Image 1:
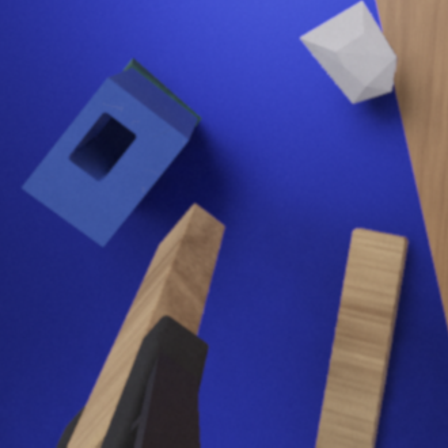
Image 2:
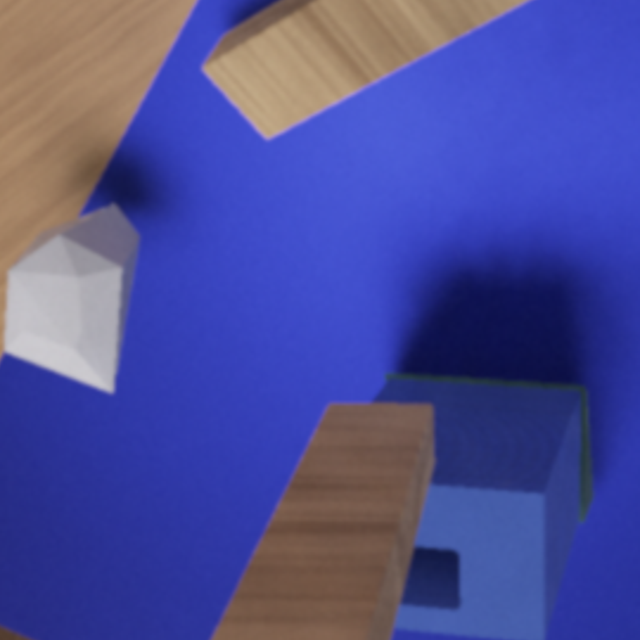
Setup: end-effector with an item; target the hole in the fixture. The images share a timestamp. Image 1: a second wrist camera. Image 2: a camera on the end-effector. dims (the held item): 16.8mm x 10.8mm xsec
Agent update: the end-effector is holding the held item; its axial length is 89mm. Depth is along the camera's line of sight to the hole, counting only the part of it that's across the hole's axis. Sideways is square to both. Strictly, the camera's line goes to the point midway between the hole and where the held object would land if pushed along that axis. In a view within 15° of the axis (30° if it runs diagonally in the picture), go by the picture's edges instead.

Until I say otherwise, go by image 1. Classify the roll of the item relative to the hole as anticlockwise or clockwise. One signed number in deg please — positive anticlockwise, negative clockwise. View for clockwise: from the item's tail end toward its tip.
0

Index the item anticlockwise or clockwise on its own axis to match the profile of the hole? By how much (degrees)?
0 deg

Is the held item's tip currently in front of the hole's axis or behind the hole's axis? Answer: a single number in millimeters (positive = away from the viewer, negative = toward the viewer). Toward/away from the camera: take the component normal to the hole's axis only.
6

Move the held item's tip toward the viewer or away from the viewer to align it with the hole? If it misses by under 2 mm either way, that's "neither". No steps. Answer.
toward

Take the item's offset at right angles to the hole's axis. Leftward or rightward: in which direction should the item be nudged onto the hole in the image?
Leftward

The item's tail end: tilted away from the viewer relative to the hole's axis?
yes

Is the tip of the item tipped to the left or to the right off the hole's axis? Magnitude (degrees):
1 deg right

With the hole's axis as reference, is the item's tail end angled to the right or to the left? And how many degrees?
1 deg left

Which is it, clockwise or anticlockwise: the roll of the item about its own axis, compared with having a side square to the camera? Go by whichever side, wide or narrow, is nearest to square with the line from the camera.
clockwise
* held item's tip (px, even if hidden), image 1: [192, 235]
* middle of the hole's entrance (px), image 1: [102, 147]
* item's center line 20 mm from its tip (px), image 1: [180, 268]
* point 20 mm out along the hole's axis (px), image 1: [87, 160]
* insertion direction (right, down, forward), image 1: [-0.07, -0.14, 0.99]
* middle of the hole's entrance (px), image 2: [410, 576]
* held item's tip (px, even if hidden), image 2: [382, 432]
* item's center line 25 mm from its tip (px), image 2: [354, 507]
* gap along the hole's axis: 15 mm
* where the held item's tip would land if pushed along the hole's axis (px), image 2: [408, 395]
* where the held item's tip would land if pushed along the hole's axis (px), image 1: [195, 219]
